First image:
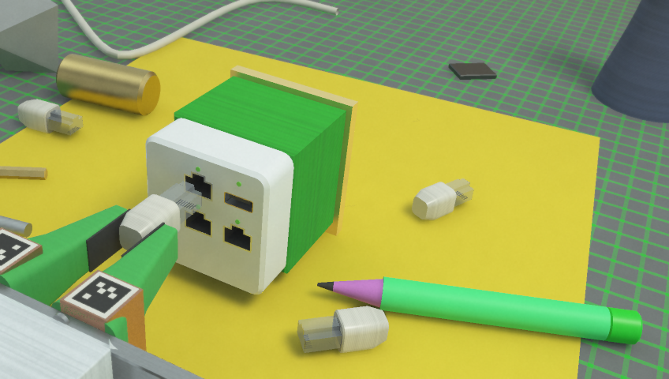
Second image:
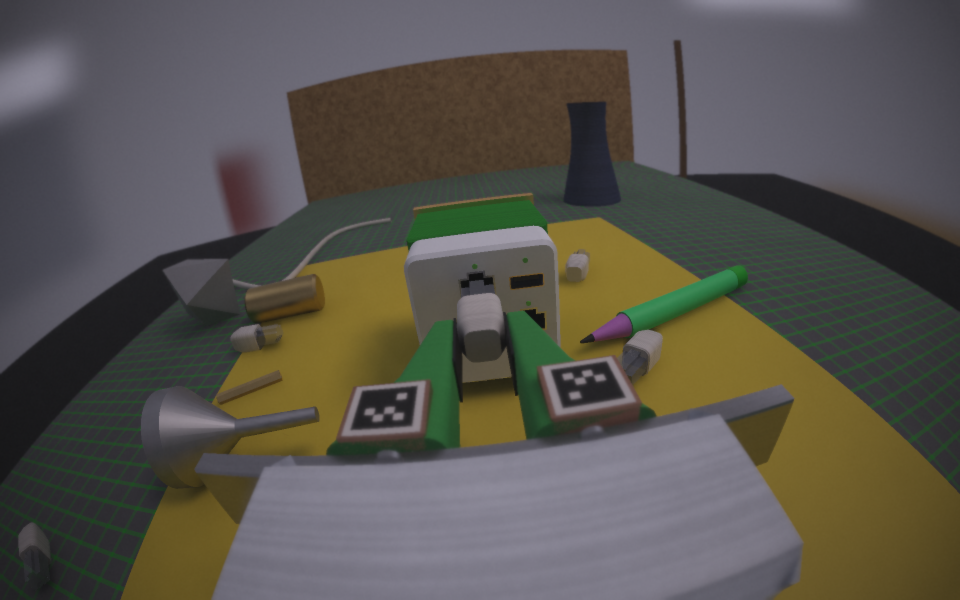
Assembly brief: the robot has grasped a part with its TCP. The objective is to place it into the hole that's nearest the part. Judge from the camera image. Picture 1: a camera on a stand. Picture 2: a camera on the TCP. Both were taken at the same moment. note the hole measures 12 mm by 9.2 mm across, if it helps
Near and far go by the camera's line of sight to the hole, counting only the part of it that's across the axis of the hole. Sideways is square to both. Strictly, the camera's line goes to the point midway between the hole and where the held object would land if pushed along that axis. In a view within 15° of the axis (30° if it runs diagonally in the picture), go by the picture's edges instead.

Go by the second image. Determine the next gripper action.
It's lined up and straight, so slide it straight in.
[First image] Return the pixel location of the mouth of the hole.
(198, 187)
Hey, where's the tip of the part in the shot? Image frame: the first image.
(189, 194)
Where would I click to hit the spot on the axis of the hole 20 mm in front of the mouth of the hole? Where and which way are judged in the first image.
(167, 211)
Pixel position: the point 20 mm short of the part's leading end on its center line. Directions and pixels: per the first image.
(157, 219)
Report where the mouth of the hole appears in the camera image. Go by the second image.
(477, 287)
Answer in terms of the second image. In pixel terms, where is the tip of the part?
(478, 294)
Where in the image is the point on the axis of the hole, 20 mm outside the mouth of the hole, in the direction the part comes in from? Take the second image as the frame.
(479, 312)
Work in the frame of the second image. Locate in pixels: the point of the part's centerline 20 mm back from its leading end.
(480, 321)
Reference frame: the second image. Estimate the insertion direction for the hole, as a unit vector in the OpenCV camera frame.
[-0.04, -0.43, 0.90]
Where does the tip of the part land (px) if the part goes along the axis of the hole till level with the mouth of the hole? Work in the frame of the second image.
(477, 287)
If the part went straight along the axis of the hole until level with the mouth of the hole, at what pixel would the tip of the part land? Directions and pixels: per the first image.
(198, 187)
